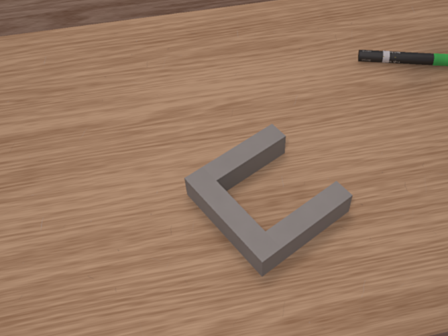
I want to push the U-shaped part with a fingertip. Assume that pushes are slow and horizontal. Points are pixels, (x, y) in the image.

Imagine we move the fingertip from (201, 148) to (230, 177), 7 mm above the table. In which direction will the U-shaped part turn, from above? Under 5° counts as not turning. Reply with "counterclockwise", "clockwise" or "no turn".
no turn
